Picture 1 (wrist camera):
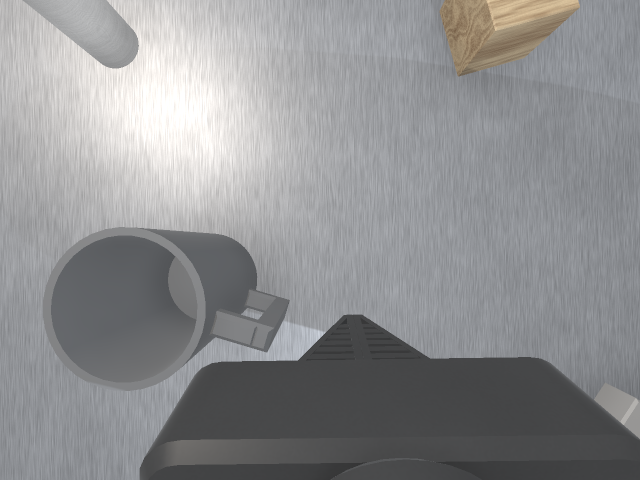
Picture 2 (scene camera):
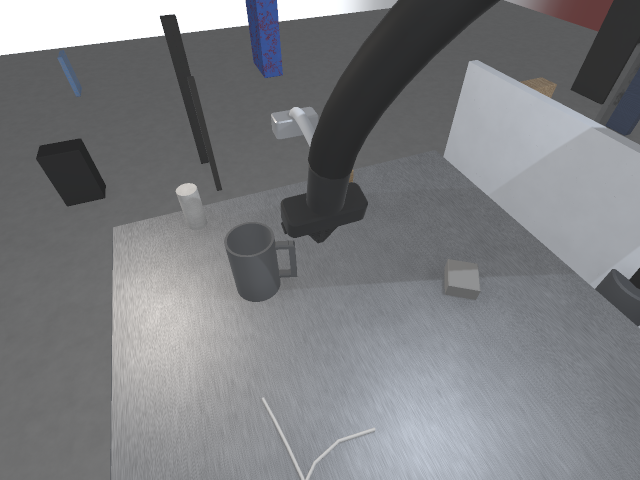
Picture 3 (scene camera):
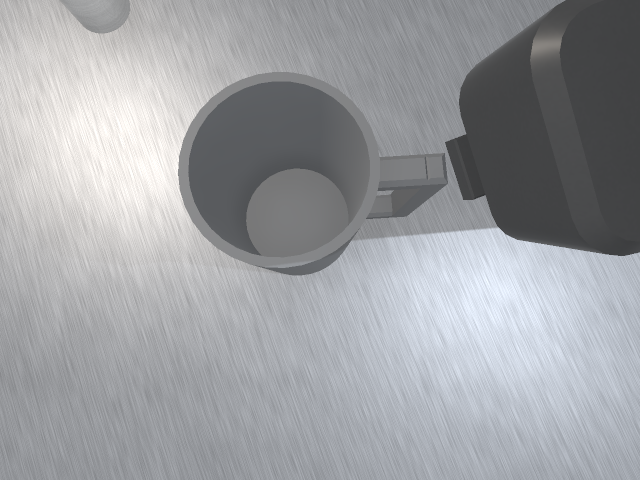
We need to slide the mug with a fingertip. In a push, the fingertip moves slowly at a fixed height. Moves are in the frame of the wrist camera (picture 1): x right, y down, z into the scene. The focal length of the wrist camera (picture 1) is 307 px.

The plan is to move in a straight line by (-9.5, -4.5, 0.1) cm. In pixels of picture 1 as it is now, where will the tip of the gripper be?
(165, 234)

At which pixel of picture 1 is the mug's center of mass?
(194, 291)

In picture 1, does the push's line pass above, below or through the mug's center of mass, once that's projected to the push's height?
Above it

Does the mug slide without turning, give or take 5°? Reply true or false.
false
